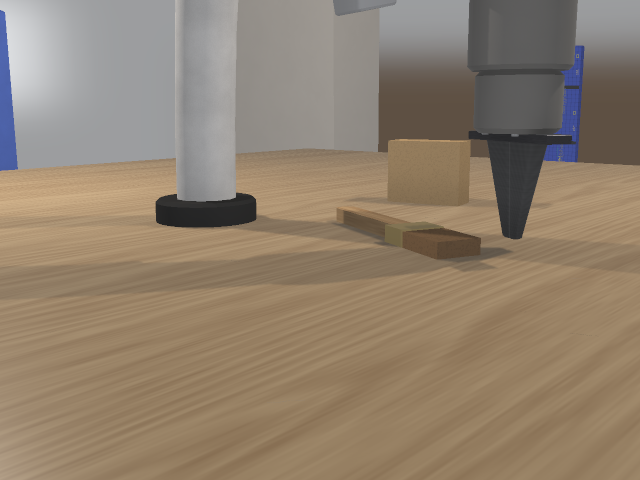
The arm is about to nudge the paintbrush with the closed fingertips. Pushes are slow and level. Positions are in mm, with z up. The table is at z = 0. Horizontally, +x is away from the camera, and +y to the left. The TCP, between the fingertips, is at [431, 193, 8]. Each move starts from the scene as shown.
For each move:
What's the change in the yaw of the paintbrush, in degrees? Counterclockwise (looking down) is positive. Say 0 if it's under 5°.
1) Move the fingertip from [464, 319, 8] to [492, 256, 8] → -21
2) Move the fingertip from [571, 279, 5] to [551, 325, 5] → 16
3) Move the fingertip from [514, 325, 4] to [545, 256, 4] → -29
